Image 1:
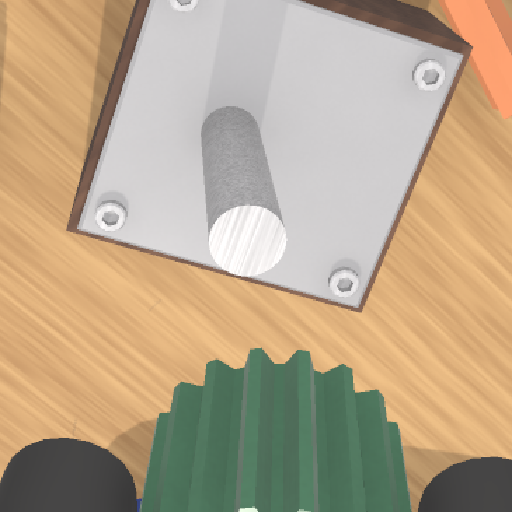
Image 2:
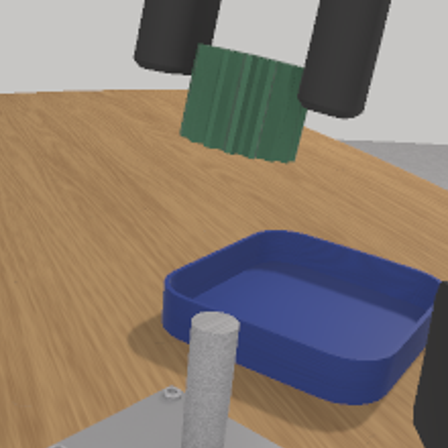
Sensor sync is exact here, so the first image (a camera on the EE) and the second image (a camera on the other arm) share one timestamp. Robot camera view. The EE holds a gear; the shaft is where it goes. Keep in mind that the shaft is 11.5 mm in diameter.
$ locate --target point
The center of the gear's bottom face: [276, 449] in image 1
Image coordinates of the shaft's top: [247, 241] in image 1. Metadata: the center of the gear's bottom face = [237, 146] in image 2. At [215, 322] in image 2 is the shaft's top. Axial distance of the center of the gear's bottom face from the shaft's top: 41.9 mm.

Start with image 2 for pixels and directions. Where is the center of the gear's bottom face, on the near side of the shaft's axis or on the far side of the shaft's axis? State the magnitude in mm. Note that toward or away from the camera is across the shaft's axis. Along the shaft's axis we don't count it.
3.7 mm to the far side
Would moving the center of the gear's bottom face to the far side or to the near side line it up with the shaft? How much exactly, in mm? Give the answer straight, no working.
3.7 mm to the near side
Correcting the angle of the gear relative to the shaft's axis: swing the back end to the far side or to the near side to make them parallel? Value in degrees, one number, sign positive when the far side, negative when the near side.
-3
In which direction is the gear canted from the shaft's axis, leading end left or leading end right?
Left
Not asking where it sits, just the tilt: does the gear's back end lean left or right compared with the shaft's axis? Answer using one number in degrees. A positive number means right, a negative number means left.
8
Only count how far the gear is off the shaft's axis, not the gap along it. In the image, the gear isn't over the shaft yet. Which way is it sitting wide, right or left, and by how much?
Right, 1.2 mm
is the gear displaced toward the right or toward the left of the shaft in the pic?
toward the right
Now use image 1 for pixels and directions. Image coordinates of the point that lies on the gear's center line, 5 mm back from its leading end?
[276, 485]
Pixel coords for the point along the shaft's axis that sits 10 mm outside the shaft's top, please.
[253, 273]
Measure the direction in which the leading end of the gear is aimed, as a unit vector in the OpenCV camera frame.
[0.05, -0.38, 0.92]
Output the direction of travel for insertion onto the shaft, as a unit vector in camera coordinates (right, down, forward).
[-0.06, -0.29, 0.96]
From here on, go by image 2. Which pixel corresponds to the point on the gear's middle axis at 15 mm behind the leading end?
[252, 80]
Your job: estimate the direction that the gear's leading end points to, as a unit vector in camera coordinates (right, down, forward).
[-0.19, 0.87, 0.45]
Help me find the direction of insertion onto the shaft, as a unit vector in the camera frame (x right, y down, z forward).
[-0.04, 0.87, 0.49]
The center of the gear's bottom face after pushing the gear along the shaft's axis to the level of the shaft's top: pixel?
[221, 315]
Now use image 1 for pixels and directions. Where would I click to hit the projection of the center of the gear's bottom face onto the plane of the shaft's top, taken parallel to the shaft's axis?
[247, 265]
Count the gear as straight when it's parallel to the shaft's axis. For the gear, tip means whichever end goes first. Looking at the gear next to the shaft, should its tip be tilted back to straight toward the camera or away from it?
Its tip should be tilted back away from the camera.
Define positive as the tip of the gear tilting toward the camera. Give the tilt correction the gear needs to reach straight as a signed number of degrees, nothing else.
-4
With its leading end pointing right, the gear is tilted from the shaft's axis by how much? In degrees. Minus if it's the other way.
7
